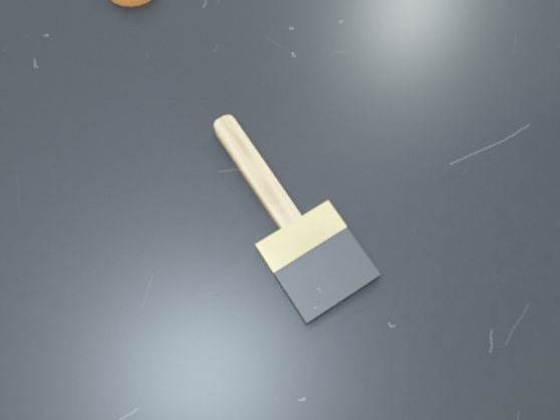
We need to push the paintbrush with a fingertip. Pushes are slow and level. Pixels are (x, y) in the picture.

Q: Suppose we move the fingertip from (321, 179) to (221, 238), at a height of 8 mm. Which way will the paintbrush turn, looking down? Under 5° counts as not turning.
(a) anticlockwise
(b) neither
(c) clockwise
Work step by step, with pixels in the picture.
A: In the picture, it goes mostly left.
The center of mass is at (295, 230).
The push's line passes above the center of mass.
Pushing left, above the center of mass, turns it counterclockwise.
Answer: a
